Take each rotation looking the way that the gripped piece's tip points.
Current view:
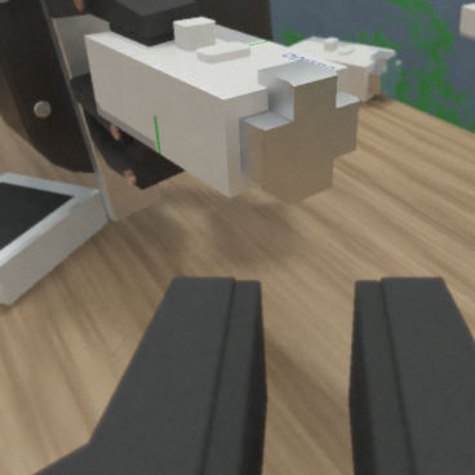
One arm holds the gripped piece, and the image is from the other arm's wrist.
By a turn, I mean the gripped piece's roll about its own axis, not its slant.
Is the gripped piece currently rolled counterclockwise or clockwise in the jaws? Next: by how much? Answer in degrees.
counterclockwise, 6.1°
